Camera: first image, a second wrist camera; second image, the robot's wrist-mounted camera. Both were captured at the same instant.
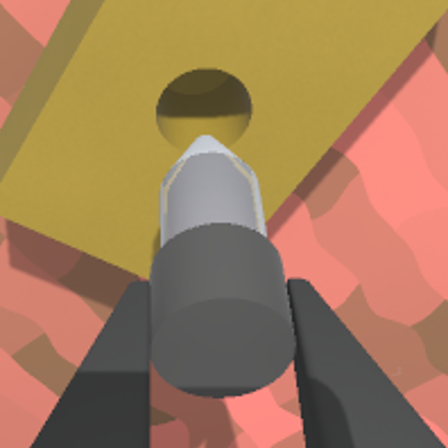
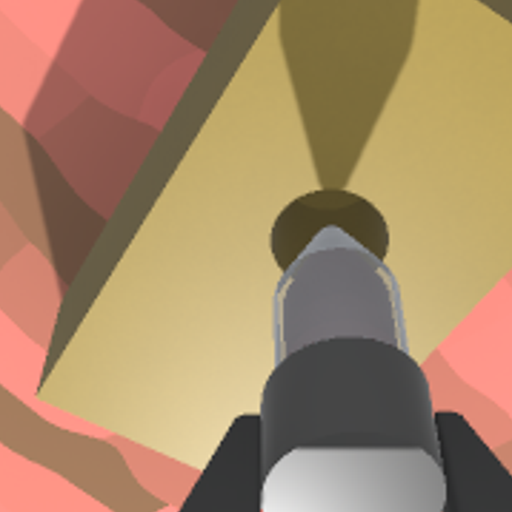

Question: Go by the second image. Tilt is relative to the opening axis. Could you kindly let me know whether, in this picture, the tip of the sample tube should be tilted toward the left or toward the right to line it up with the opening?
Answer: The tip should be tilted toward the right.
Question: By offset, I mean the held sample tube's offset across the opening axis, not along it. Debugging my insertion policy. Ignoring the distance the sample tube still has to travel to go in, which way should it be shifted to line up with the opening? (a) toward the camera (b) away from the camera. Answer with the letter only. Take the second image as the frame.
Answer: b
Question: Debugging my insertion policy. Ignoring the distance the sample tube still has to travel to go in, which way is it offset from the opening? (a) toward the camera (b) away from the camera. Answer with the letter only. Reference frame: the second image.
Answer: a
